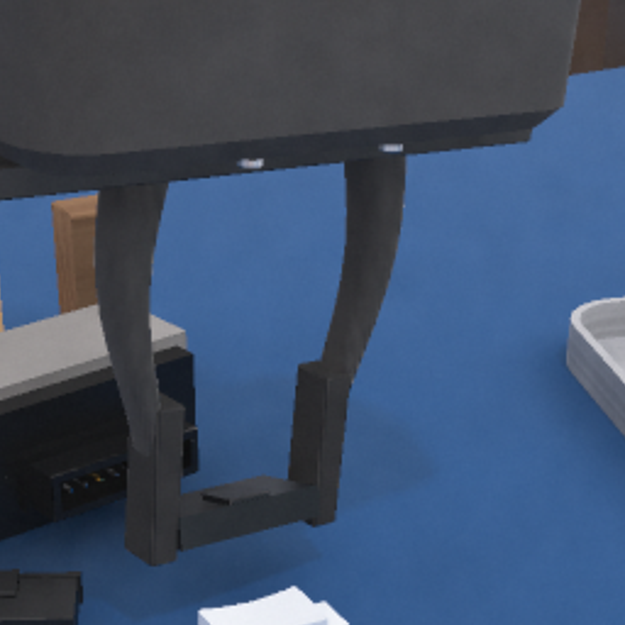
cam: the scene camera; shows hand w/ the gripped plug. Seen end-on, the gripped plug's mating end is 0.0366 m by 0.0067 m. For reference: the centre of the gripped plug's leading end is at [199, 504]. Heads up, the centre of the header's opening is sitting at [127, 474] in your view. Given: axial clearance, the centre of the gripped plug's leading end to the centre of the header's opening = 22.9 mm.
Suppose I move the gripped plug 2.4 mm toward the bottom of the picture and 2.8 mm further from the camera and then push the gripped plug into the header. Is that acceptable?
No. That move goes the wrong way. Tilt the gripped plug's rear end 10° toward the bottom of the picture and 8° further from the camera, pivoting on its leading end. Twist it 6° anticlockwise, as seen from its rear end. Shift the gripped plug 2.4 mm toward the bottom of the picture and 2.8 mm nearer to the camera. Then push it straight in.
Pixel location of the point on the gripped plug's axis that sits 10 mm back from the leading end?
[225, 510]
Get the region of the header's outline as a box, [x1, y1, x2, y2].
[59, 438, 192, 512]
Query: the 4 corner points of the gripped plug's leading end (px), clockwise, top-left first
[130, 505], [262, 474], [264, 503], [133, 535]
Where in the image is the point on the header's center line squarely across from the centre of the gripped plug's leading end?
[186, 509]
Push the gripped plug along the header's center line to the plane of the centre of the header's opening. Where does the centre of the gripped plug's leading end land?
[140, 470]
